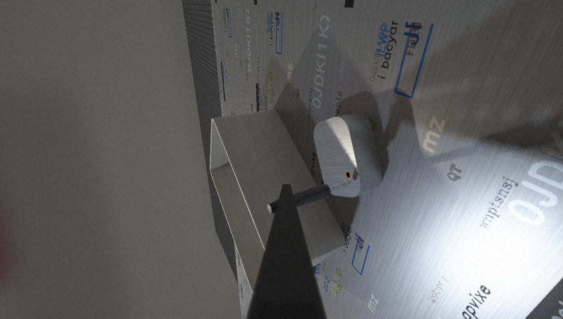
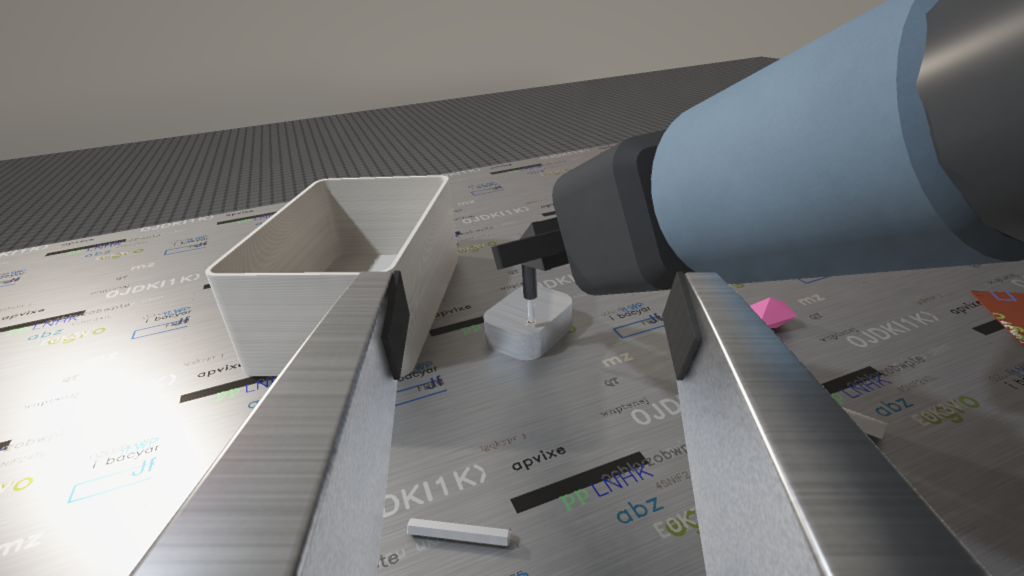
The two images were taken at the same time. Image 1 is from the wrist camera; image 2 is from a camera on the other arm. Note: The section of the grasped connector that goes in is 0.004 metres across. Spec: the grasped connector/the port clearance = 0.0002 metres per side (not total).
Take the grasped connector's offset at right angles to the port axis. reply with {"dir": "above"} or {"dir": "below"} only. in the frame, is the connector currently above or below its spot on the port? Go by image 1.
{"dir": "below"}
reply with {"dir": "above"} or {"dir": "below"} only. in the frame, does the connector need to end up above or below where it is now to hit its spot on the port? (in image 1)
{"dir": "above"}
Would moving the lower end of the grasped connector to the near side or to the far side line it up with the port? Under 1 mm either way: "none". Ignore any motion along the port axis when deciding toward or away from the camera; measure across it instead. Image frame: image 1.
far side
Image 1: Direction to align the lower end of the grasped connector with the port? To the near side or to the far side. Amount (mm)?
far side, 3 mm
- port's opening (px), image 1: (348, 174)
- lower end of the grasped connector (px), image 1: (348, 183)
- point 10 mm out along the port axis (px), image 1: (336, 178)
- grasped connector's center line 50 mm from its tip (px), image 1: (281, 205)
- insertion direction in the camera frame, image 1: [0.88, -0.22, 0.43]
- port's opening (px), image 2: (531, 321)
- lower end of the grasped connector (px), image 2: (531, 321)
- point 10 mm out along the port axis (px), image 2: (530, 307)
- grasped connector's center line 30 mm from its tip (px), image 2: (529, 278)
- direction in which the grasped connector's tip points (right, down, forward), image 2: [0.06, 0.87, 0.49]
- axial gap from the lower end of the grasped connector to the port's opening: 4 mm
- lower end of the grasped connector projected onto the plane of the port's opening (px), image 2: (532, 326)
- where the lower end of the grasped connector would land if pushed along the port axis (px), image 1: (353, 181)
